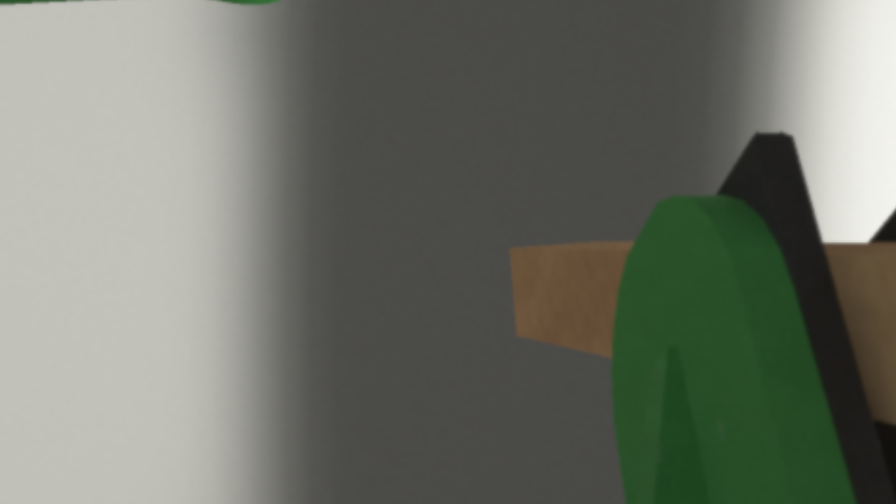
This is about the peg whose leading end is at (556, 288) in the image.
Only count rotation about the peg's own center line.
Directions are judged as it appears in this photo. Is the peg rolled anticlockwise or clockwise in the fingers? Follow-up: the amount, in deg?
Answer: Anticlockwise, 5 degrees
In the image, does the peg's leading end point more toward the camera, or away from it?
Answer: Away
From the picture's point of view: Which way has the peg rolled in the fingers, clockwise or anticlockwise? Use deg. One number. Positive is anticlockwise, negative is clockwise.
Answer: 5
